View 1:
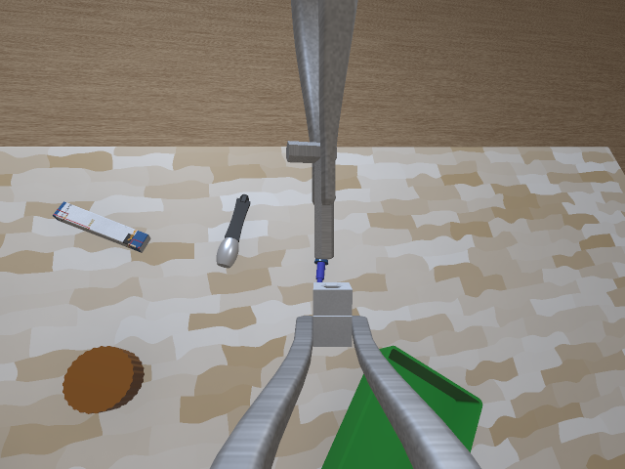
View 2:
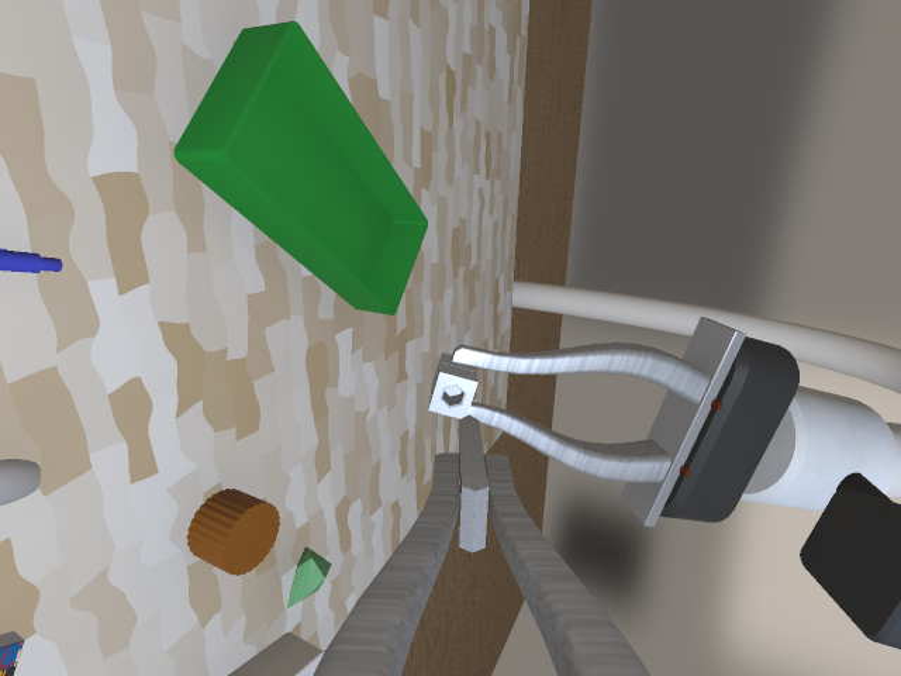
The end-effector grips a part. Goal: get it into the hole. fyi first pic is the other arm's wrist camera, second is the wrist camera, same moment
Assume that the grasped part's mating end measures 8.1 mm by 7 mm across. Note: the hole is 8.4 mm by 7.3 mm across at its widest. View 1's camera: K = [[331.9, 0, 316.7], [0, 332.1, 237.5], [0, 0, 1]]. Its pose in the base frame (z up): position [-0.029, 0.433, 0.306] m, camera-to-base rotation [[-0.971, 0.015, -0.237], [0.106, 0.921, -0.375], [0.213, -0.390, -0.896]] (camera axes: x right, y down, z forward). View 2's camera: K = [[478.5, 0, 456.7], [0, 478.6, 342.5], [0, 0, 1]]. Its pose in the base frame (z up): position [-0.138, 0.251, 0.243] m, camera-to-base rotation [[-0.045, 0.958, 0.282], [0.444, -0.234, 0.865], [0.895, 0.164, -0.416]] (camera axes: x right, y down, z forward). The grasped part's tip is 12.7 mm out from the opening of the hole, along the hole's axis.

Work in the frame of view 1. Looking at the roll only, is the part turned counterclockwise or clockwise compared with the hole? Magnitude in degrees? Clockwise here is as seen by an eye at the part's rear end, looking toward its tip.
counterclockwise, 14 degrees
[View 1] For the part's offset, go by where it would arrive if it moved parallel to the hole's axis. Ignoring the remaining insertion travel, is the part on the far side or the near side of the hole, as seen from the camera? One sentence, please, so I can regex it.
It is on the near side.
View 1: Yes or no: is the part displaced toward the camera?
Yes
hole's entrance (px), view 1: [331, 285]
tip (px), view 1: [324, 258]
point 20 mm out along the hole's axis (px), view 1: [332, 239]
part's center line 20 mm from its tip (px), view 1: [324, 208]
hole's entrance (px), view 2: [453, 396]
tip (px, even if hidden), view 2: [468, 424]
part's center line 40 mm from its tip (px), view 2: [473, 491]
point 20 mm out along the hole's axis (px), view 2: [452, 420]
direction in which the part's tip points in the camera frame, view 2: [-0.01, -0.29, 0.96]
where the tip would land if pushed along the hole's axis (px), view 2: [467, 409]
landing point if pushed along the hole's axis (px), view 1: [324, 289]
